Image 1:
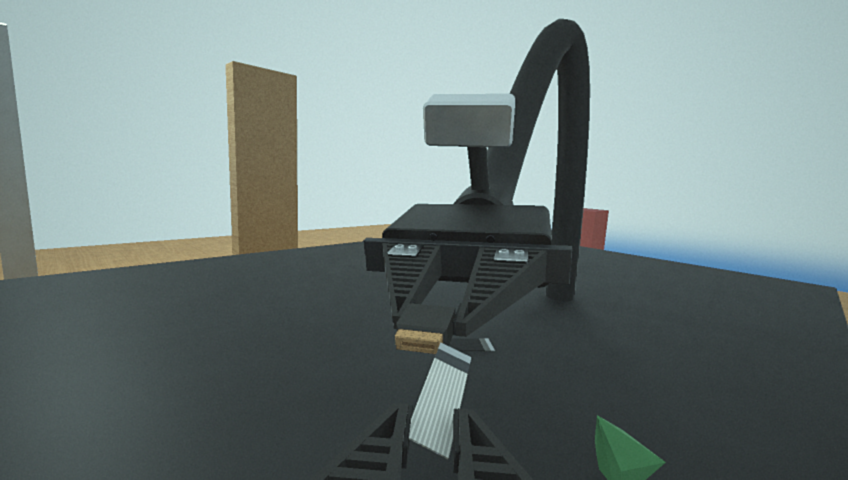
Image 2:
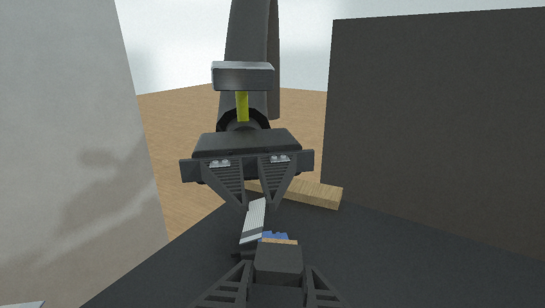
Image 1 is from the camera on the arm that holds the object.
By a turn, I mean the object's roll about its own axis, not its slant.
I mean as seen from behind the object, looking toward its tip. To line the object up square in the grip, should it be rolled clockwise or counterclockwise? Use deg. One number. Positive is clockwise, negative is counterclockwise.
-19
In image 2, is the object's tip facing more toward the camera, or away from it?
toward
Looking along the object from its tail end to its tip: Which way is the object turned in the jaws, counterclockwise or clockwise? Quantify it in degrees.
clockwise, 19 deg
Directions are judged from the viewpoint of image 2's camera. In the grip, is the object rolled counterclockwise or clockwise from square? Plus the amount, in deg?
counterclockwise, 19 deg
